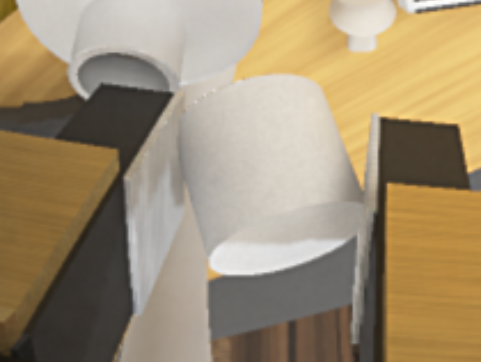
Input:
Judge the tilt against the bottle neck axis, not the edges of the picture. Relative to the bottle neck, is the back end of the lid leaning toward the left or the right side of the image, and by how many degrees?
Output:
Toward the right side, 19 degrees
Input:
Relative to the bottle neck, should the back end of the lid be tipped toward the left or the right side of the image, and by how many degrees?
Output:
Toward the left side, 19 degrees
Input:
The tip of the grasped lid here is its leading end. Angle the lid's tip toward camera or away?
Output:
away
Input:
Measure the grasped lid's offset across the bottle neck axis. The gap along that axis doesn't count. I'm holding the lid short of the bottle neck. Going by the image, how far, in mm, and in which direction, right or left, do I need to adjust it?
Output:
22.4 mm, left
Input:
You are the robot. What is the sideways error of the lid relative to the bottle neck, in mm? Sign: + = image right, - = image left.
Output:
+22.4 mm
